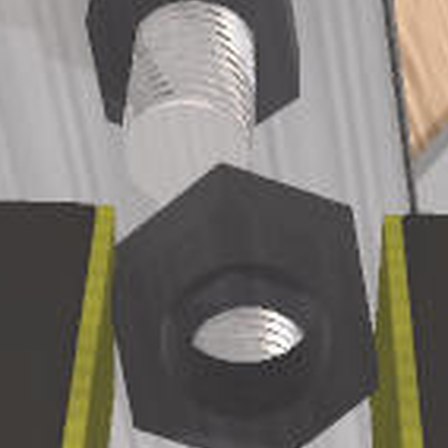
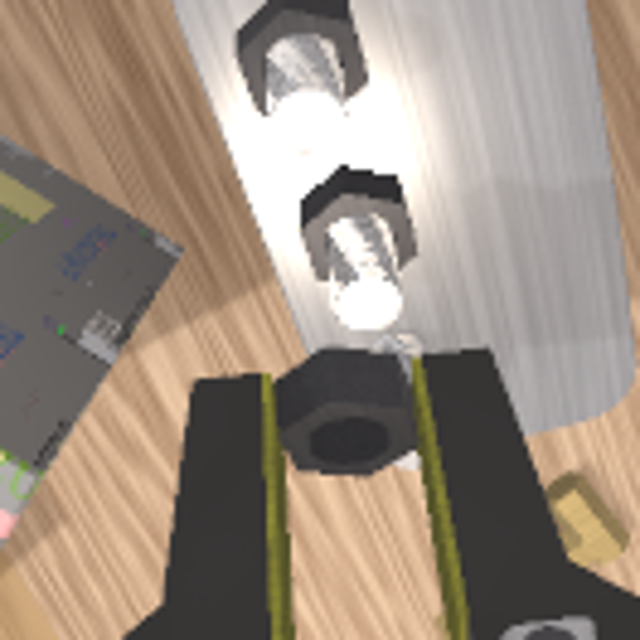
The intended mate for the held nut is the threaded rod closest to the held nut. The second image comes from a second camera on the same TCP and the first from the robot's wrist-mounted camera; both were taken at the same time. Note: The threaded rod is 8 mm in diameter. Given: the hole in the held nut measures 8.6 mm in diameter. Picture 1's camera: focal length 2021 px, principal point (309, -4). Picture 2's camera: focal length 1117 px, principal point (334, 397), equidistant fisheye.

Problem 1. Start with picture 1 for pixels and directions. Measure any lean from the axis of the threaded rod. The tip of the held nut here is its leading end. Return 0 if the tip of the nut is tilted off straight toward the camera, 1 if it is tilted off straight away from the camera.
1
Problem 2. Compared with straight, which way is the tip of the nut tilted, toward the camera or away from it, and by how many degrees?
Away from the camera, 12°
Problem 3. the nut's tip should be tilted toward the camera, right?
yes
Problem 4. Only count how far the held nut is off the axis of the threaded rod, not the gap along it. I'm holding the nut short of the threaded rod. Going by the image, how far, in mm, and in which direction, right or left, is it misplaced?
3.7 mm, right
